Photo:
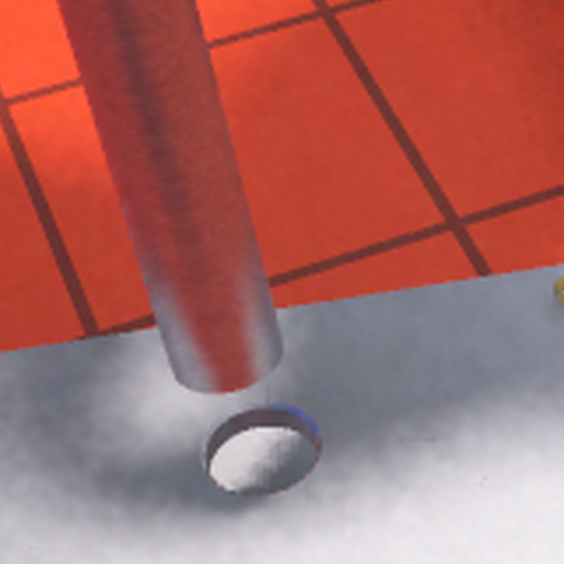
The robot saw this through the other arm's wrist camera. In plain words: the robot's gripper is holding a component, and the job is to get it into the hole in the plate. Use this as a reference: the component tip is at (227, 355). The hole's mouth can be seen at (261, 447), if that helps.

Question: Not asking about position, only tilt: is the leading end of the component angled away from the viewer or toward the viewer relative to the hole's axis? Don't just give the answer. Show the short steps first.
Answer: Leading end at (227, 355)
30 mm back along its center line: (164, 133)
If it were straight, that would be at (190, 154)
The difference has a component of 28.2 px away from the viewer
At about 6.56 px/mm, that's 28.2 / 6.56 = 4.3 mm
Its rear end leans asin(4.3 / 30) = 8° that way, so its leading end points toward the viewer
So: Toward

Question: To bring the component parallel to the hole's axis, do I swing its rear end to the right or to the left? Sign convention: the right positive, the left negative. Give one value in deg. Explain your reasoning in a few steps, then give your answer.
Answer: Leading end at (227, 355)
30 mm back along its center line: (164, 133)
If it were straight, that would be at (190, 154)
The difference has a component of 22.0 px to the left
At about 10.0 px/mm, that's 22.0 / 10.0 = 2.2 mm
Its rear end leans asin(2.2 / 30) = 4° that way, so its leading end points to the right
So: +4

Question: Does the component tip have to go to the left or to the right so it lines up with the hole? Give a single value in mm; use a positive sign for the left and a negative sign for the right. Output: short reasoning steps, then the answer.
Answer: Leading end at (227, 355), hole at (261, 447)
Gap along the axis ≈ 18.3 mm
Pushed straight in, it lands at (246, 458)
Its miss has a component of 16.3 px to the left
Scale that way ≈ 8.4 px/mm
Offset = 16.3 / 8.4 = 1.9 mm
So: -1.9

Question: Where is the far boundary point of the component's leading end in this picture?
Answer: (222, 320)

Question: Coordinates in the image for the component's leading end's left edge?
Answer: (171, 368)

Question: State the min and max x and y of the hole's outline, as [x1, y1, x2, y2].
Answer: [205, 405, 317, 492]

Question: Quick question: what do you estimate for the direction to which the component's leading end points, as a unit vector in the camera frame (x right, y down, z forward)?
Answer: [0.13, 0.73, 0.67]

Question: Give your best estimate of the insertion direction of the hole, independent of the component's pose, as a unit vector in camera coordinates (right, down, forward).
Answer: [0.03, 0.64, 0.76]
